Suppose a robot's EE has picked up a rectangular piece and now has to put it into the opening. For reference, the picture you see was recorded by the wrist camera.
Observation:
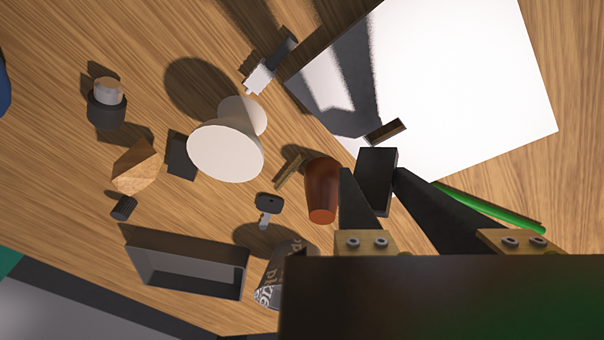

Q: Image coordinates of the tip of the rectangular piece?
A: [379, 149]

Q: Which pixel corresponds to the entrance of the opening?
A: [384, 133]

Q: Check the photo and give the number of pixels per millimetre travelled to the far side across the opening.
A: 1.2

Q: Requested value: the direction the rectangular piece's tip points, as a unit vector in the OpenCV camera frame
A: [0.30, -0.85, 0.44]

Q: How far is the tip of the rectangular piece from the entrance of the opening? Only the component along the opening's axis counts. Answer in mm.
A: 13.4 mm

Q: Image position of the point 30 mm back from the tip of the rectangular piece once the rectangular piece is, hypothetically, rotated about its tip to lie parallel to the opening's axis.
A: [385, 185]

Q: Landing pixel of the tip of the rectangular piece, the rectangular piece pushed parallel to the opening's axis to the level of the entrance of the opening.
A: [377, 136]

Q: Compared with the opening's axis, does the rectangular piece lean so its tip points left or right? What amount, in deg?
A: Right, 16.9 degrees

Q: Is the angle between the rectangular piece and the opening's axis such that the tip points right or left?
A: Right

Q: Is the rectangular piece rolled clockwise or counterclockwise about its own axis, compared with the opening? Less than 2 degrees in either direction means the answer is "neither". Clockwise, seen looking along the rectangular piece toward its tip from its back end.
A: Clockwise

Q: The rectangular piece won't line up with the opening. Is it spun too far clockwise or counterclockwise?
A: It's spun 20.6° too far clockwise.

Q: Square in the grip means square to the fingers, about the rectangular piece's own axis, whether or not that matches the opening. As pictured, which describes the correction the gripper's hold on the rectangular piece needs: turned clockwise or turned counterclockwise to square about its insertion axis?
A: It needs to be turned clockwise.

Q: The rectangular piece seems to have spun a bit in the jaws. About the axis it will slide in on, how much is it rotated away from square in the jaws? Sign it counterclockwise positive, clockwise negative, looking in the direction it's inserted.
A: 24.3°

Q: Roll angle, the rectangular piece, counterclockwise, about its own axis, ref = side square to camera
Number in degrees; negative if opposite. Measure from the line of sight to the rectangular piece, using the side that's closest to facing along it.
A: +17.0

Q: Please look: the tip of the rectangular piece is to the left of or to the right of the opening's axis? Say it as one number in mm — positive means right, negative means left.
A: -4.6

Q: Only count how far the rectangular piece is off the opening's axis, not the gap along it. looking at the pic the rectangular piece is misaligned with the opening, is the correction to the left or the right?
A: to the right

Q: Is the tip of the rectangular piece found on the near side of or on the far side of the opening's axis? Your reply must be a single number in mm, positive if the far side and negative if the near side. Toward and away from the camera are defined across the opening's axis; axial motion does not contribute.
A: +1.7

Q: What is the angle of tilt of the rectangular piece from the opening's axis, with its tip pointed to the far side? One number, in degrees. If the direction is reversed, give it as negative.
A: -12.2

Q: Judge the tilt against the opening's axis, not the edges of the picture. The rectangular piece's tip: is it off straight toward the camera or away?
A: Toward, by 12.2°.
